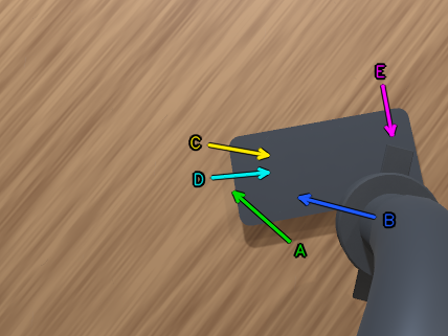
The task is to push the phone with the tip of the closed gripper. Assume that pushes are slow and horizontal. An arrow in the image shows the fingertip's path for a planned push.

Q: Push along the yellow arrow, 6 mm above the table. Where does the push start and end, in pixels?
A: From [209, 145] to [267, 155]

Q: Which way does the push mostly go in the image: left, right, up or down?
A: right

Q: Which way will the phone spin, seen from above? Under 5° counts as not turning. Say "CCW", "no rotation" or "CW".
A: no rotation
